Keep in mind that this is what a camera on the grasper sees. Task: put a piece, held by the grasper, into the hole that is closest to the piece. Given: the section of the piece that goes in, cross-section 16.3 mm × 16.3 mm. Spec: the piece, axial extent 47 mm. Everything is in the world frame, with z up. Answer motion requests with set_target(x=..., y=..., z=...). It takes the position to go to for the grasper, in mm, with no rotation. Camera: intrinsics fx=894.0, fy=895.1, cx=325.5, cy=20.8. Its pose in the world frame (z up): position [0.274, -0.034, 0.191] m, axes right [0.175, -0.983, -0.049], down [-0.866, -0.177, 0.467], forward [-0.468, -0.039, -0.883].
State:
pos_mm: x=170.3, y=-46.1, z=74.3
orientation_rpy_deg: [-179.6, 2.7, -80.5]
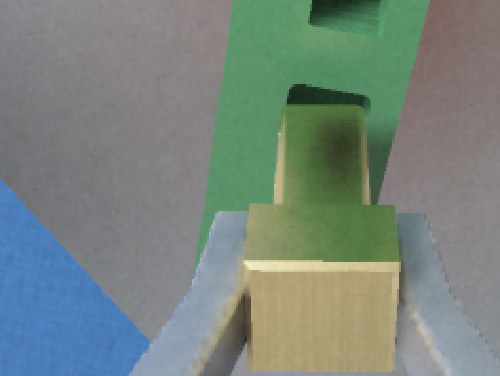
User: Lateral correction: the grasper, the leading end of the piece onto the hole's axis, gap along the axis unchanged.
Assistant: set_target(x=167.1, y=-46.5, z=74.3)
